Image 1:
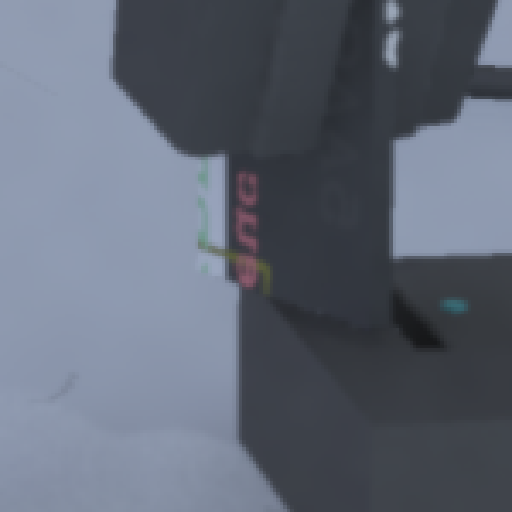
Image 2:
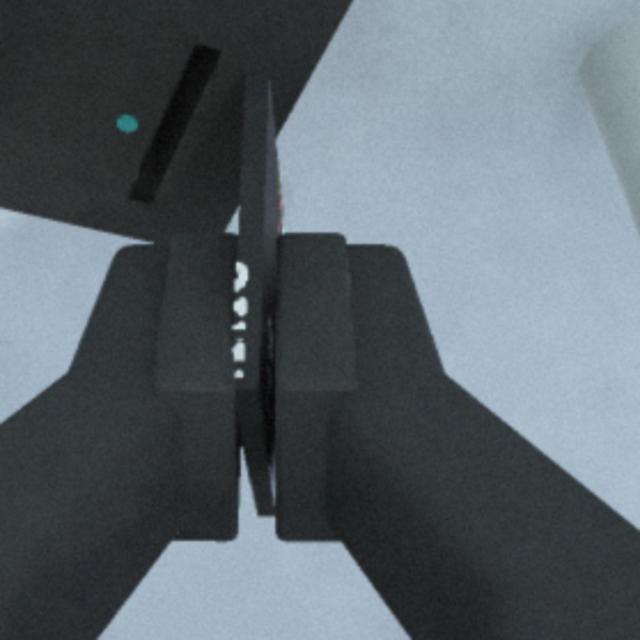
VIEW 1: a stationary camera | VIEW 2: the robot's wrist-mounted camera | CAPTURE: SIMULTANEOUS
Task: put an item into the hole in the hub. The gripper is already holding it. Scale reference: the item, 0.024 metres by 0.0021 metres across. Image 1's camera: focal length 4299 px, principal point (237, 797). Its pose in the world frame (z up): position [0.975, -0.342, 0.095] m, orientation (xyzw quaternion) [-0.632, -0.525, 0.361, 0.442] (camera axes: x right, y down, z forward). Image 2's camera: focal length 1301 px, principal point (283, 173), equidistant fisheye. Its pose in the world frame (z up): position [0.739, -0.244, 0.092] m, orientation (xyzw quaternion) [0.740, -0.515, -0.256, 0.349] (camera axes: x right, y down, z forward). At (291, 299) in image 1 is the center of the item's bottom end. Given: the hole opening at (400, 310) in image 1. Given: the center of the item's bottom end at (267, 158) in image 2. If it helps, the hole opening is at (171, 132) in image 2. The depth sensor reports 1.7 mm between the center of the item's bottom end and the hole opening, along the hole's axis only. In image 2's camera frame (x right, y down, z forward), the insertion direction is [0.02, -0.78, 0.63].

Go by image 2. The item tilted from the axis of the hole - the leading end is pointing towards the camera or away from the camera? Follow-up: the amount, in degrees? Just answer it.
0.0 degrees
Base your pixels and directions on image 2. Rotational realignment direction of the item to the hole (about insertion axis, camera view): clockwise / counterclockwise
clockwise
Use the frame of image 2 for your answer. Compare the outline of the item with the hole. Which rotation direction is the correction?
Clockwise
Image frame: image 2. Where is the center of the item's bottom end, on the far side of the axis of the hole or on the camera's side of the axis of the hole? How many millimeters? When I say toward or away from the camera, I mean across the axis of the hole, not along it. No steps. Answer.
0.9 mm to the far side
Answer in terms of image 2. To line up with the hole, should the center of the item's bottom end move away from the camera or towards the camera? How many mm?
0.9 mm towards
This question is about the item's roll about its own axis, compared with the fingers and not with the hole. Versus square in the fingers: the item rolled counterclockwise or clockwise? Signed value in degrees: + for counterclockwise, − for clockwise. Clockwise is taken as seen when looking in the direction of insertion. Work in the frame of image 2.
3.5
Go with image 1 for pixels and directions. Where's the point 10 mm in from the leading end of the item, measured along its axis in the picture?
(293, 175)
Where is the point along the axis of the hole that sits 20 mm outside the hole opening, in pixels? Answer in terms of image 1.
(405, 63)
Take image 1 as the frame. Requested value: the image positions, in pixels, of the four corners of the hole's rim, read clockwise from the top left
(353, 276), (382, 275), (451, 347), (419, 349)
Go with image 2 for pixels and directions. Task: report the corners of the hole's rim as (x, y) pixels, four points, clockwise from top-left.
(195, 46), (222, 53), (150, 207), (127, 201)
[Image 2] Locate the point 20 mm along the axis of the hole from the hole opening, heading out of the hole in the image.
(155, 307)
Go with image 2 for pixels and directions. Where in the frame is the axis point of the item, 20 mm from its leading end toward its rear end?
(261, 336)
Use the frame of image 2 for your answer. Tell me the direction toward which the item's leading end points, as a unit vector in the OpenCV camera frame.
[0.02, -0.78, 0.63]
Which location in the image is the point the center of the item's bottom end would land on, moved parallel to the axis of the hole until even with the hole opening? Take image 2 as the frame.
(267, 145)
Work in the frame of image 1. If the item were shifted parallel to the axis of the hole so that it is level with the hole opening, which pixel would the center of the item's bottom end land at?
(291, 320)
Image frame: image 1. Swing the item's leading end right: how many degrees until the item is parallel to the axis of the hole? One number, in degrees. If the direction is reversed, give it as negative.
0.0
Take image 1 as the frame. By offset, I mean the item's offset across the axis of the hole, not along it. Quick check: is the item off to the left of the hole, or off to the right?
It's off to the left.
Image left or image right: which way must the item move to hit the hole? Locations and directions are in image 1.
Image right
